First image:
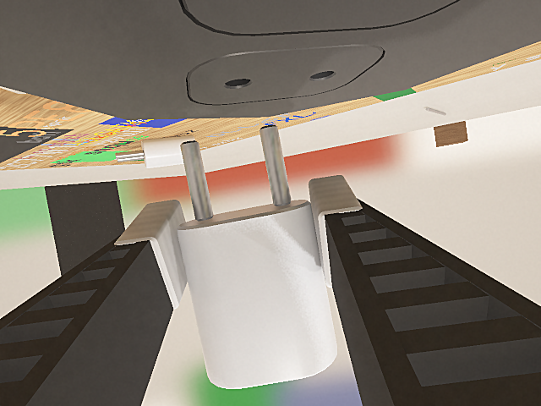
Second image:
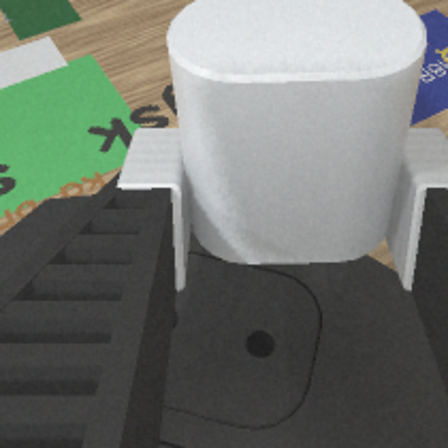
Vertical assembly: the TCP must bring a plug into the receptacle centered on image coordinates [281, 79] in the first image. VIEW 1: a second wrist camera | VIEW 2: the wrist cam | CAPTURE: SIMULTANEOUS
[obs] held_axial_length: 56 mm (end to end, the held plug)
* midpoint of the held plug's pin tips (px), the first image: (228, 134)
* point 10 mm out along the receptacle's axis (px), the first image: (288, 126)
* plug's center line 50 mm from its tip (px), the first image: (268, 337)
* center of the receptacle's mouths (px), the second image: (211, 330)
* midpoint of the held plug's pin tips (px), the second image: (287, 279)
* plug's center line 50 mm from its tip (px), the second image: (294, 63)
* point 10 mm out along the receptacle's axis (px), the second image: (209, 303)
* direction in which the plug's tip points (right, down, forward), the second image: [0.04, 0.70, 0.71]
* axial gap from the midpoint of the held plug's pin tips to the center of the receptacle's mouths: 9 mm
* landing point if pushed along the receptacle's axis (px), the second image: (285, 303)
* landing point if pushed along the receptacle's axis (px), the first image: (222, 97)
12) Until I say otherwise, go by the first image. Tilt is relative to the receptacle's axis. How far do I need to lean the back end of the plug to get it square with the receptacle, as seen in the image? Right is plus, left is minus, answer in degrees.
-2°
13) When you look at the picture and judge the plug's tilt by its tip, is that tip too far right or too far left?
The tip is too far left.
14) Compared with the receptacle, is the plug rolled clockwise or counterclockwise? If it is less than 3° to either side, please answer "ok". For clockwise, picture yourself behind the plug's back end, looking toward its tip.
counterclockwise
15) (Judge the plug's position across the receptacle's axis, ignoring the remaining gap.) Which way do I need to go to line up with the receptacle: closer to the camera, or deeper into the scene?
Closer to the camera.
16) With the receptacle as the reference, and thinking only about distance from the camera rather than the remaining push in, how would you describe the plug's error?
Further from the camera than the target
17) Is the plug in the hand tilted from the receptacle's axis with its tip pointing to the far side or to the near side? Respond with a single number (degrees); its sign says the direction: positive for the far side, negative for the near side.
-1
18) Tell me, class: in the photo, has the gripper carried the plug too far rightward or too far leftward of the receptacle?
It has carried it too far leftward.
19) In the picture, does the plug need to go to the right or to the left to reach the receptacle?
It needs to go to the right.
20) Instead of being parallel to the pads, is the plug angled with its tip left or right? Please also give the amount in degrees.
left, 2°
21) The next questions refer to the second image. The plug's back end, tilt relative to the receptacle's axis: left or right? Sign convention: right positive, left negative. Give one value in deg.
-1
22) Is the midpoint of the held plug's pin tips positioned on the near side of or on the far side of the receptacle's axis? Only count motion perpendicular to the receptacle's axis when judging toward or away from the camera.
far side
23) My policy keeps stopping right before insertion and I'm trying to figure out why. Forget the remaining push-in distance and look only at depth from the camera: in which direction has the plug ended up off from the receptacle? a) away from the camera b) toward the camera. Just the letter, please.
a
